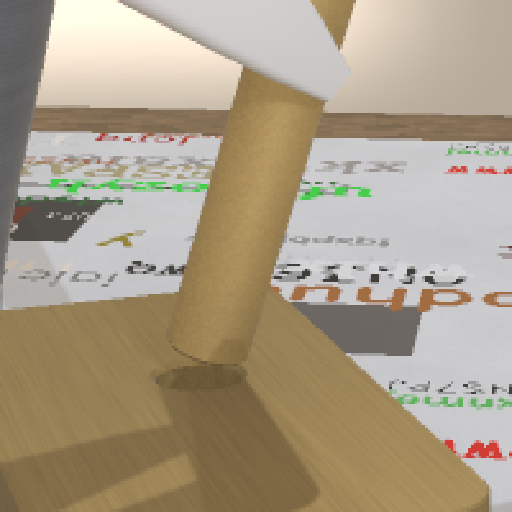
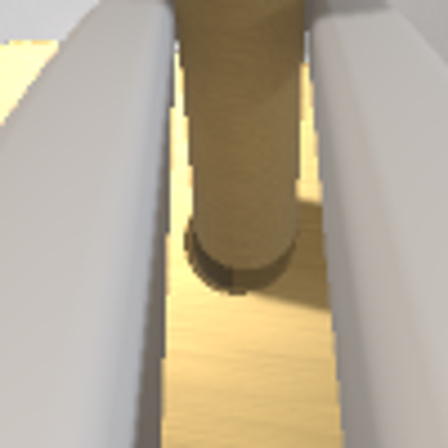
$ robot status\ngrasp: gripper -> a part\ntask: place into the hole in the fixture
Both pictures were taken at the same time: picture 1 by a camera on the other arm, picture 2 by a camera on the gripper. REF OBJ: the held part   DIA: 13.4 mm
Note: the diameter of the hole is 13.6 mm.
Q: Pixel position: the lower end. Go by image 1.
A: (206,349)
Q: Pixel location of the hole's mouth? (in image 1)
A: (198,374)
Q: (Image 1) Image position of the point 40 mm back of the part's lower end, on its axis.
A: (275,112)
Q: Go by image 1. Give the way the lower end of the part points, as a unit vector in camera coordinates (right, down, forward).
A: [-0.28, 0.92, 0.27]
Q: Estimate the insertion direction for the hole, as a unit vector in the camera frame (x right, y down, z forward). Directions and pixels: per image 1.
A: [0.00, 0.97, 0.23]
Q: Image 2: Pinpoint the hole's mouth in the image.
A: (240,237)
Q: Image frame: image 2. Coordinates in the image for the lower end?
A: (246,224)
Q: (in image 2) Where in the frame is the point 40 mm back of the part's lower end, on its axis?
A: (241,59)
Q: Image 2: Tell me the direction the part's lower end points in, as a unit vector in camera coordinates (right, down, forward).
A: [-0.03, 0.58, 0.81]
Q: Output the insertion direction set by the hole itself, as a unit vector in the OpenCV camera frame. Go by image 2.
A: [0.15, 0.37, 0.91]
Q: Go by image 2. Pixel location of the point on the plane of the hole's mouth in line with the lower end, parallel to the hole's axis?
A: (252,232)
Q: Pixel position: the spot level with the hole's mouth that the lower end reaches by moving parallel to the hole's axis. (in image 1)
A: (206,376)
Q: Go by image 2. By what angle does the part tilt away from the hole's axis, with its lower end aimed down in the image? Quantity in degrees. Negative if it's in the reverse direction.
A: 13
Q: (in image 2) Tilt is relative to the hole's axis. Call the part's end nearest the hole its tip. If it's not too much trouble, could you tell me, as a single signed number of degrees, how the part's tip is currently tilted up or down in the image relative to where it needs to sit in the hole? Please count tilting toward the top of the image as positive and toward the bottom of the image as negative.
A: -13°
